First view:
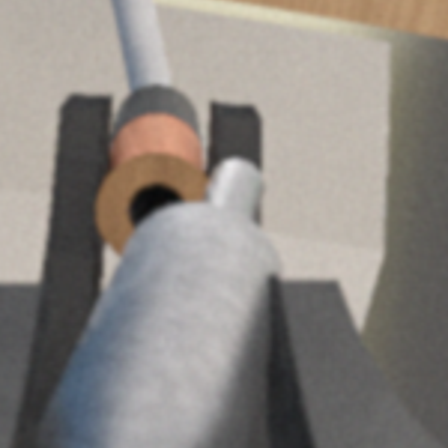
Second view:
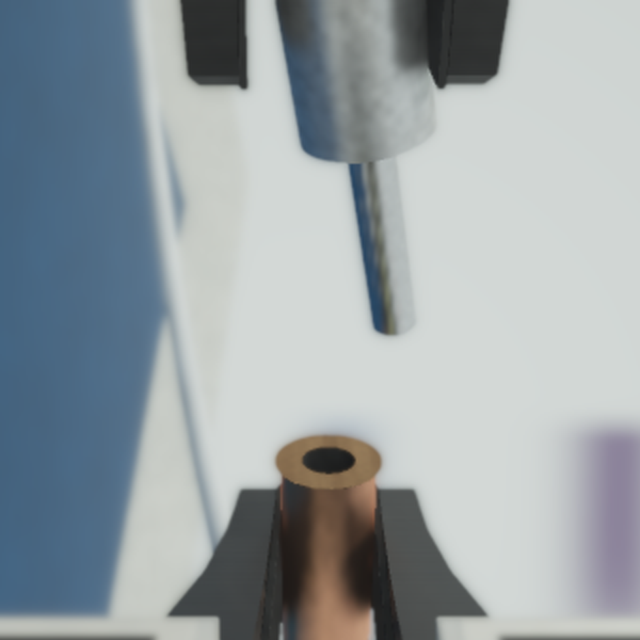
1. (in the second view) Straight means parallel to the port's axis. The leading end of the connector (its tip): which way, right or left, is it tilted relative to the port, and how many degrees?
Right, 9°

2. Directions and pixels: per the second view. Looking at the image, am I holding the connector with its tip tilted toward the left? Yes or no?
No

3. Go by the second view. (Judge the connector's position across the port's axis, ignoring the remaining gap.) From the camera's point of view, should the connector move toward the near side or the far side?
Toward the near side.

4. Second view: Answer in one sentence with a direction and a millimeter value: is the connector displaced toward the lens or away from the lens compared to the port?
It is displaced 5 mm away from the lens.

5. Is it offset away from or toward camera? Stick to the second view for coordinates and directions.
Away

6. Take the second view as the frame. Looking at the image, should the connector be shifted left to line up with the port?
Yes

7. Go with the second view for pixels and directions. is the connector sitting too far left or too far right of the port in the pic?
too far right

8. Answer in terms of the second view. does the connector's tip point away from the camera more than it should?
yes

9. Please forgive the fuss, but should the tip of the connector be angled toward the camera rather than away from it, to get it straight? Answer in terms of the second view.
Yes
